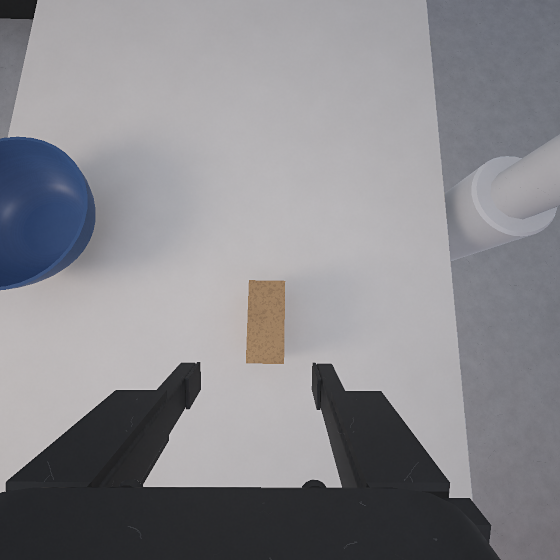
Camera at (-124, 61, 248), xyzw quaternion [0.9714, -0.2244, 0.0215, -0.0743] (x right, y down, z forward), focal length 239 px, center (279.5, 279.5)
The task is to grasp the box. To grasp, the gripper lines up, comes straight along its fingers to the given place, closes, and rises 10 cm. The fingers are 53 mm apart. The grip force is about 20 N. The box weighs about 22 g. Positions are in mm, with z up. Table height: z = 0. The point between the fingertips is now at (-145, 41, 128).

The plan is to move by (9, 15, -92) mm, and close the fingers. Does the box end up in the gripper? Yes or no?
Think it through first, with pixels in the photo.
Open fingertips: (237, 328) and (298, 329)
Their height above the table: 36 mm
Way in: clear.
The fingers overlap it by 4 mm from their tips.
Width at the pads: 31 mm
Once gripped, the pads press on it head-on.
Weight: about 22 g
Center of mass: (267, 320)
The pads can hold that.
Answer: Yes

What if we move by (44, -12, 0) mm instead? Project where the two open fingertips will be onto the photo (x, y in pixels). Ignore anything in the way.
(294, 356) and (403, 357)

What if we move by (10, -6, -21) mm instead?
(232, 368) and (326, 368)

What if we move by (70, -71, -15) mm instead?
(386, 434) and (487, 434)

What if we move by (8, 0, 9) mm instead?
(211, 371) and (330, 372)
